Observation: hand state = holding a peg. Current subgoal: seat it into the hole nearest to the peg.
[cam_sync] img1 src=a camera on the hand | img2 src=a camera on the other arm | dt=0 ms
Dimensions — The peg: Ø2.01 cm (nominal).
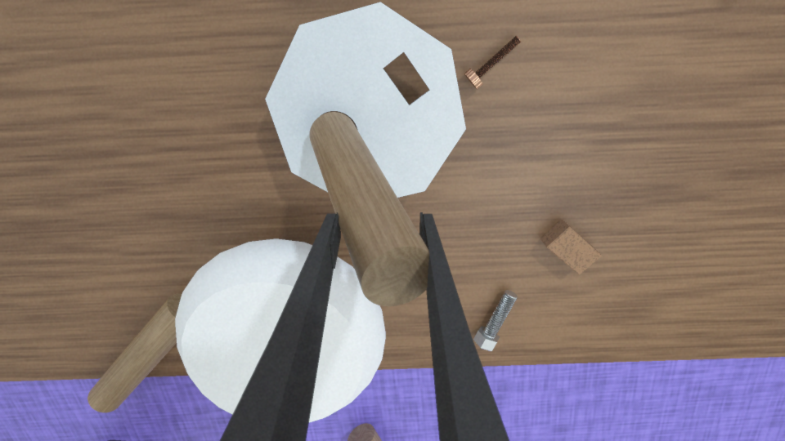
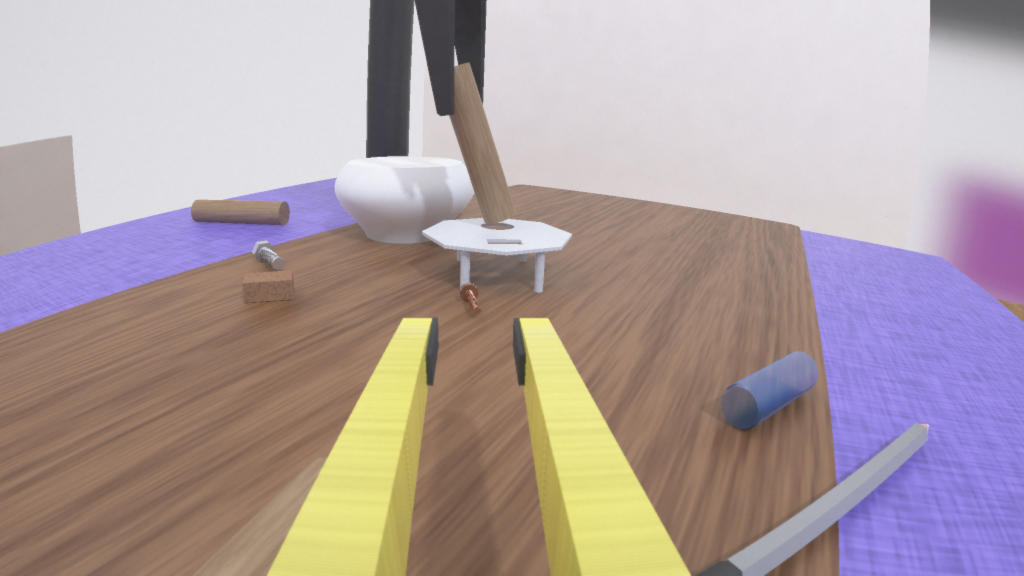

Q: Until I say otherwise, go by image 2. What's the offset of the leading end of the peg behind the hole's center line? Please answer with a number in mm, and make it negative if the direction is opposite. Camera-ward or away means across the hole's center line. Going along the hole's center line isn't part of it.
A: -1
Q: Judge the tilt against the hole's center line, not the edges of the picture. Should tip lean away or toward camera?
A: toward
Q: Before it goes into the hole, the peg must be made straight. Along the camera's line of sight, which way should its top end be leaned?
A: Away from the camera
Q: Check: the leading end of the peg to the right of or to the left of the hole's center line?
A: Right
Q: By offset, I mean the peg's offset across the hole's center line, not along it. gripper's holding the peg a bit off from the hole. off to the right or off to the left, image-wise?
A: to the right
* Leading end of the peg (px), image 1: [332, 134]
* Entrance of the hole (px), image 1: [335, 134]
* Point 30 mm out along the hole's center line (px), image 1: [324, 150]
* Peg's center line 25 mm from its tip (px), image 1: [344, 160]
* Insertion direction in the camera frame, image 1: [0.00, -0.39, 0.92]
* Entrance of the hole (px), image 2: [497, 226]
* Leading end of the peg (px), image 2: [499, 216]
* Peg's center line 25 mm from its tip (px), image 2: [487, 178]
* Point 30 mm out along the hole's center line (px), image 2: [499, 177]
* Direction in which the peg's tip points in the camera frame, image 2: [0.28, 0.85, 0.45]
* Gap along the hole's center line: 6 mm
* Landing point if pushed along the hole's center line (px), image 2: [499, 226]
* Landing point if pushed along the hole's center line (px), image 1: [334, 131]
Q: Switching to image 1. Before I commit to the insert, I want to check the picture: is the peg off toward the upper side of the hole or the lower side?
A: It's off toward the upper side in the picture.
